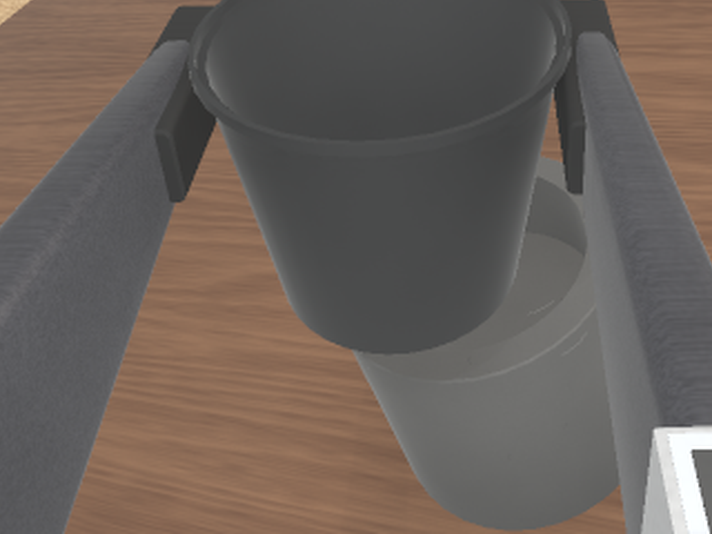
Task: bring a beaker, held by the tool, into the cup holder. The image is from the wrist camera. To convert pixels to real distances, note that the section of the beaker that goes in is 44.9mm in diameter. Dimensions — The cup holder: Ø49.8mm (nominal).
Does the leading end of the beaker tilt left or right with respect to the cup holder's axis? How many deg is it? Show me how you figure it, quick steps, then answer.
Leading end at (401, 258)
50 mm back along its center line: (383, 37)
If it were straight, that would be at (312, 51)
The difference has a component of 71.5 px right
At about 6.09 px/mm, that's 71.5 / 6.09 = 11.7 mm
Its top leans asin(11.7 / 50) = 14° that way, so its leading end points left
Answer: left, 14°
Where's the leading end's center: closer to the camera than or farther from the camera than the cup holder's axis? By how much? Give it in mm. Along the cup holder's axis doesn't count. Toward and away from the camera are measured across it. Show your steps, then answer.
Leading end at (401, 258), cup holder at (473, 252)
Gap along the axis ≈ 17.5 mm
Pushed straight in, it lands at (426, 317)
Its miss has a component of 40.8 px closer to the camera
Scale that way ≈ 3.55 px/mm
Offset = 40.8 / 3.55 = 11.5 mm
Answer: closer, 11.5 mm
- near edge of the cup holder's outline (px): (511, 337)
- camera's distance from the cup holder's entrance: 20.3 cm
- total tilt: 14°
